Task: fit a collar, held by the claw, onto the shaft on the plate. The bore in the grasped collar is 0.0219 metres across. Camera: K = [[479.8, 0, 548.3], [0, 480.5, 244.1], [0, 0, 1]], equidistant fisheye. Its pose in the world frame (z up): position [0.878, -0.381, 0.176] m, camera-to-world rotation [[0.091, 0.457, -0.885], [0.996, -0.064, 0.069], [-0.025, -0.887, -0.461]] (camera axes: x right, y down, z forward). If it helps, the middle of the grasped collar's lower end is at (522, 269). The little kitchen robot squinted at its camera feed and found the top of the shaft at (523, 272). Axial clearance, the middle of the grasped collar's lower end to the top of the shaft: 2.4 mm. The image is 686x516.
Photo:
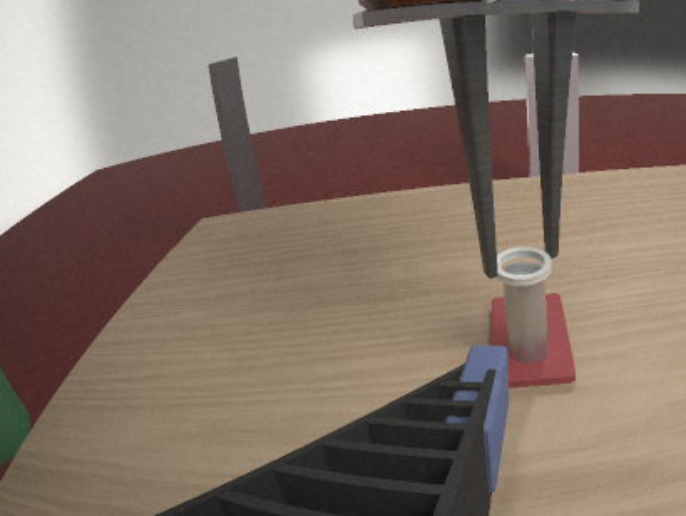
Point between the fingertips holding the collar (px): (522, 265)
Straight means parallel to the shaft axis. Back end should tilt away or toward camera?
away
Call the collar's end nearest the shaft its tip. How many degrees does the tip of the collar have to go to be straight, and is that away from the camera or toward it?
3.6°, toward the camera
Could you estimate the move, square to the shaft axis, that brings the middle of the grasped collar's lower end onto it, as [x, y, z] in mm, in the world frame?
[-1.2, 0.4, 0.0]
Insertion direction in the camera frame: [0.03, 0.89, 0.46]
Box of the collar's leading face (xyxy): [493, 253, 551, 286]
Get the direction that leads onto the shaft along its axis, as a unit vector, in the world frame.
[0.00, 0.00, -1.00]
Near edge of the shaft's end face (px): (524, 283)
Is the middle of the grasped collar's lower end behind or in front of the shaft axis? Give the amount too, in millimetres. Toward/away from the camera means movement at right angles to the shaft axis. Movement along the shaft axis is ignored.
In front, 1.2 mm
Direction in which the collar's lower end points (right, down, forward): [0.02, 0.86, 0.52]
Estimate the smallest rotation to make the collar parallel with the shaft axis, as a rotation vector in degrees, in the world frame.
[0, -4, 0]
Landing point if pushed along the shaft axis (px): (522, 273)
